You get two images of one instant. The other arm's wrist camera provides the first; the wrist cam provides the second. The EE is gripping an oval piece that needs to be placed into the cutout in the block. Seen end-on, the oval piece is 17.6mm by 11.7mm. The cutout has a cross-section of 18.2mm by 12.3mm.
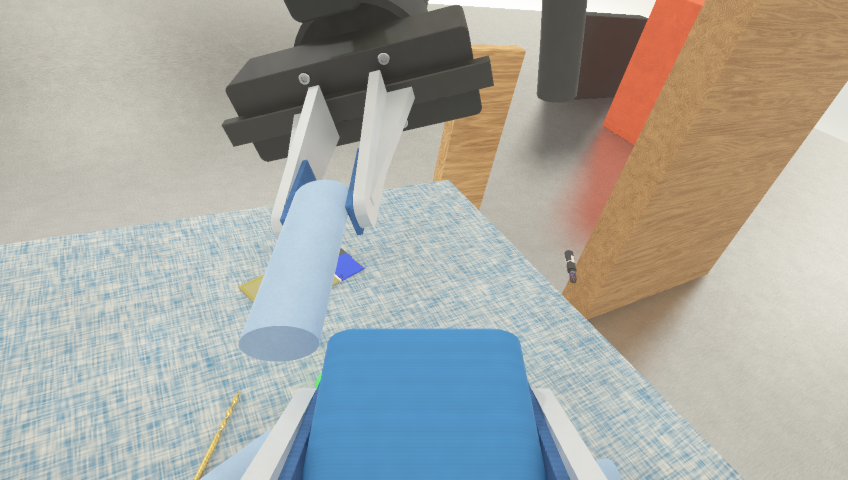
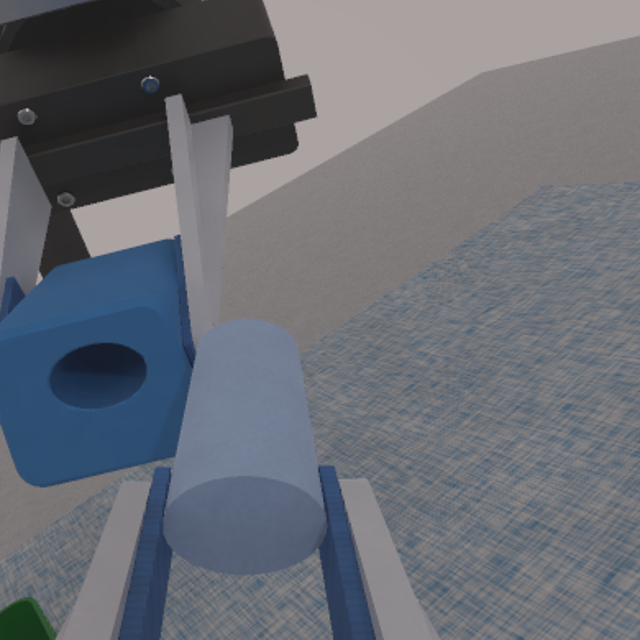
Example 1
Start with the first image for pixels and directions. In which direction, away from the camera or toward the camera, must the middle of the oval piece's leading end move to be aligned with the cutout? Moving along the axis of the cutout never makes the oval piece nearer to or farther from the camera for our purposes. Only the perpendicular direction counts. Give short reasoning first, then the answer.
The first image: tip at (278, 344), cutout at (411, 363)
The second image: tip at (247, 351), cutout at (97, 377)
Let g be the gap along the axis, d the offset away from the first image's camera, and s the offset to the right in the first image
s ≈ -27.4 mm
In the first image it looks 3.4 mm out along the axis: 0.82 g - 0.57 d - 0.1 s = 3.4
In the second image it looks -14.4 mm out along the axis: 0.41 g + 0.56 d + 0.72 s = -14.4
Solving: g = 4.9 mm, d = 5.9 mm
Answer: toward
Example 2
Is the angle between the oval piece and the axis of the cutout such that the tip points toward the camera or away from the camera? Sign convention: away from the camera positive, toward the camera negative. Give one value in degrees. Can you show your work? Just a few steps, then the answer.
Tip at (278, 344)
50 mm back along its center line: (320, 203)
If it were straight, that would be at (319, 204)
The difference has a component of 0.8 px toward the camera
At about 2.75 px/mm, that's 0.8 / 2.75 = 0.3 mm
Its tail end leans asin(0.3 / 50) = 0° that way
Answer: 0
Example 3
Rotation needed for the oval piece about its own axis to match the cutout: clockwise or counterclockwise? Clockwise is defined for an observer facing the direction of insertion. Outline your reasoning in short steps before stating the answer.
Across its tip, its midline runs from (241, 350) to (317, 338)
Matched to the cutout, that would run from (237, 344) to (320, 344)
So it's rolled about 14° clockwise
Answer: counterclockwise
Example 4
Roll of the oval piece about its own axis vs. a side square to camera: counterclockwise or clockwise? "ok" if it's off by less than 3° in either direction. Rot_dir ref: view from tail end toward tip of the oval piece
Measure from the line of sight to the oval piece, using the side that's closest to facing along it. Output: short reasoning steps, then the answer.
Across its tip, its midline runs from (241, 350) to (317, 338)
Square to the camera, that would run from (236, 334) to (319, 353)
So it's rolled about 35° clockwise
Answer: clockwise
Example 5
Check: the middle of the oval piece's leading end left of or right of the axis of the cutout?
left
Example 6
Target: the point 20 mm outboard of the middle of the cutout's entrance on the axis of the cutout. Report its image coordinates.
(413, 291)
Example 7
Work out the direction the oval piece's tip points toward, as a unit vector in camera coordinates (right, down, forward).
[-0.01, 0.65, -0.76]
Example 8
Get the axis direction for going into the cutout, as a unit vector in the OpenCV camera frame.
[0.00, 0.64, -0.76]
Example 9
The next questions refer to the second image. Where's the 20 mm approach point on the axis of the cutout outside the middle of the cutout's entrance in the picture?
(74, 426)
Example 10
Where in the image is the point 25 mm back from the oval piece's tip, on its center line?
(246, 412)
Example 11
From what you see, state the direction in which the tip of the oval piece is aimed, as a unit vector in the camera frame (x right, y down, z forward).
[0.00, -0.22, 0.98]
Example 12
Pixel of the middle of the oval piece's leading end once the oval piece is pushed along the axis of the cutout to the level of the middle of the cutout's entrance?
(247, 341)
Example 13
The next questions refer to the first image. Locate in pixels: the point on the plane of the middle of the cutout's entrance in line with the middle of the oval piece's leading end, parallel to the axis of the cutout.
(272, 364)
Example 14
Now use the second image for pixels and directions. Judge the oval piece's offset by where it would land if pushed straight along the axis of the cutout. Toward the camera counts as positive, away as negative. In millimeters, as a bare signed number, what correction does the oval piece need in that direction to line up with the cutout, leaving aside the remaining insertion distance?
-13.2
